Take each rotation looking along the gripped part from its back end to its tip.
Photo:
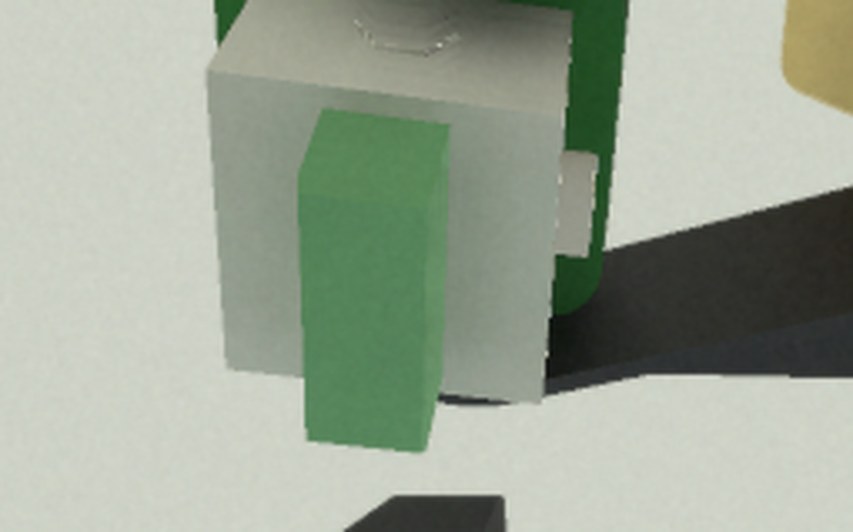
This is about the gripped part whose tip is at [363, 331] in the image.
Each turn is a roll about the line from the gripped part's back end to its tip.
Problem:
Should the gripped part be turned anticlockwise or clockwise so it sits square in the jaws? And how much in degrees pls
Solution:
4° clockwise

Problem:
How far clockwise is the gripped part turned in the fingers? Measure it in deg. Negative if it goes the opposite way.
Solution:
-4
